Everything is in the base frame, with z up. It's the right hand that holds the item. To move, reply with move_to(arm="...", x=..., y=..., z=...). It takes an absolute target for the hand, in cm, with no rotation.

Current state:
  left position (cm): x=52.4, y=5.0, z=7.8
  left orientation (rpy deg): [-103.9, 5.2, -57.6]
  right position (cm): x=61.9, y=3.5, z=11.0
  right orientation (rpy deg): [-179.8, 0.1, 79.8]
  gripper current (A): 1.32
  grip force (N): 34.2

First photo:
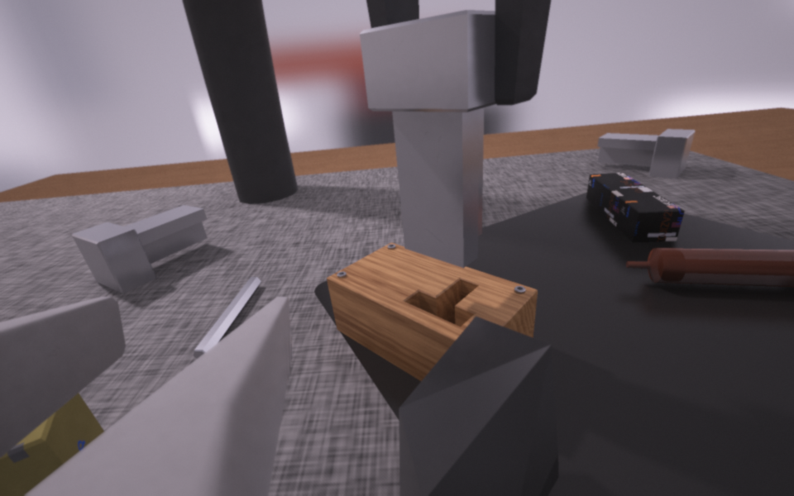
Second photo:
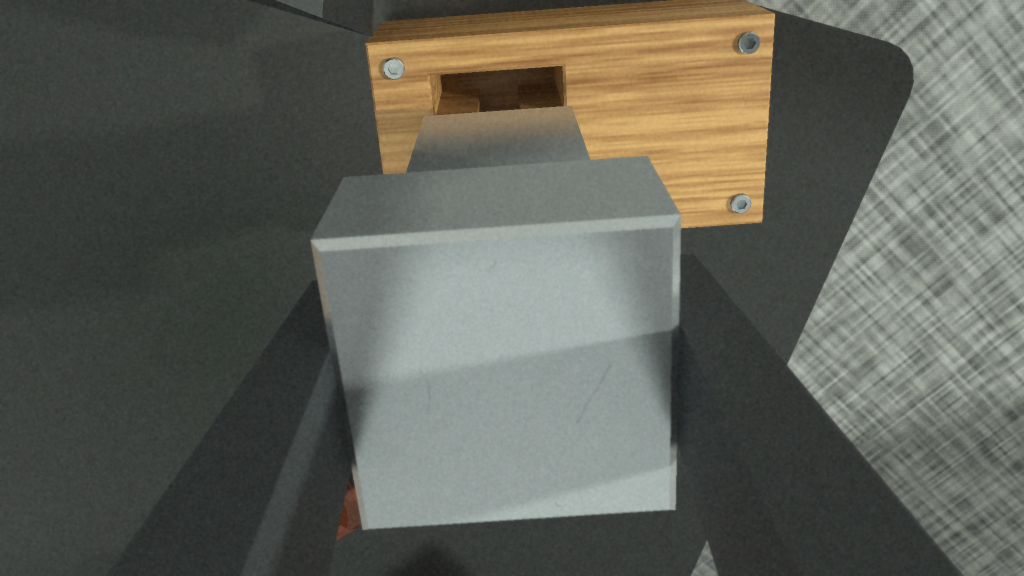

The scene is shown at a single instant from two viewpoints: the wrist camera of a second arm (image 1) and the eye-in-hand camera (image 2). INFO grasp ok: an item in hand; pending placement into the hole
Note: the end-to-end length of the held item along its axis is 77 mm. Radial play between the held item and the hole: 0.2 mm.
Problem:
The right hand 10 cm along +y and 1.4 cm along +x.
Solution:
move_to(arm="right", x=63.3, y=13.5, z=11.0)
